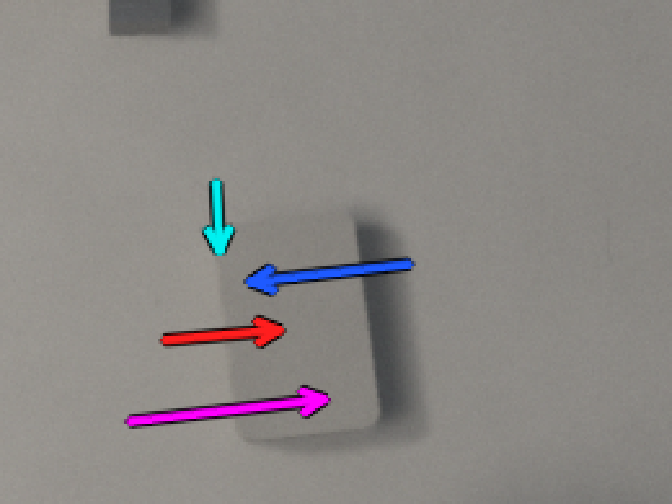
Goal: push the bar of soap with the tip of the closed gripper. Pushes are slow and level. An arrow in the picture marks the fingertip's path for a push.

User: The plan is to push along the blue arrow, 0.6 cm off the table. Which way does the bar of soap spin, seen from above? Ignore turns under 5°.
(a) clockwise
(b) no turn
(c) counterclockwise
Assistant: c
